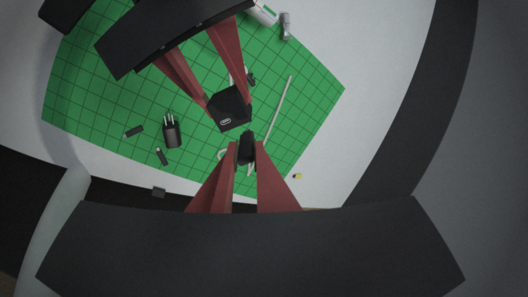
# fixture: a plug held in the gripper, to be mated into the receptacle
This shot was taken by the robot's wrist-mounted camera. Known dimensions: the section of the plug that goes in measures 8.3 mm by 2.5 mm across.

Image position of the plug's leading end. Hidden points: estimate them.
(247, 131)

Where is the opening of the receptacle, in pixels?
(225, 121)

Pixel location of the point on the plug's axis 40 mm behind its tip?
(245, 158)

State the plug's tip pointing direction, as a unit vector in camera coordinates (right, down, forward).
[-0.03, -0.51, 0.86]

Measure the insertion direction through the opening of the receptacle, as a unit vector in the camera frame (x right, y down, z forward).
[-0.01, -0.58, 0.81]

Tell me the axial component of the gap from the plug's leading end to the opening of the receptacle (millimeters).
16.3 mm

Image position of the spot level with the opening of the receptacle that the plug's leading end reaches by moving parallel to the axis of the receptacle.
(248, 121)

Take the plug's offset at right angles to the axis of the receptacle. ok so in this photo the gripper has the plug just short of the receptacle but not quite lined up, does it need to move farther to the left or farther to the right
farther to the left

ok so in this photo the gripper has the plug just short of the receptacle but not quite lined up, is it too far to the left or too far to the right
too far to the right

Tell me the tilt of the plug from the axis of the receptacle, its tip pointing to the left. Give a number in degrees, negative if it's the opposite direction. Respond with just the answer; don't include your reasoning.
0

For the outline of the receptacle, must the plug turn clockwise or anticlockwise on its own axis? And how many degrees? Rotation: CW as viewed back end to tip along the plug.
Unclear from this view: probably between 18 deg clockwise and 12 deg anticlockwise. I'd look again from closer, or from another side.

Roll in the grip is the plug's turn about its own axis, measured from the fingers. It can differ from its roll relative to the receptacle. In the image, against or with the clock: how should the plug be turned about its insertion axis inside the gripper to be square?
with the clock

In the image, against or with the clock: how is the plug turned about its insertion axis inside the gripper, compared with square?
against the clock

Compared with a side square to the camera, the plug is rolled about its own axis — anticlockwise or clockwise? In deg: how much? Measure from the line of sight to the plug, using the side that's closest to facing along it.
Unclear from this view: somewhere between 25 deg anticlockwise and 54 deg anticlockwise. A closer look or another angle would help.

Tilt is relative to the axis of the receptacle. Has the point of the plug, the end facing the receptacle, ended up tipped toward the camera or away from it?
Away from it
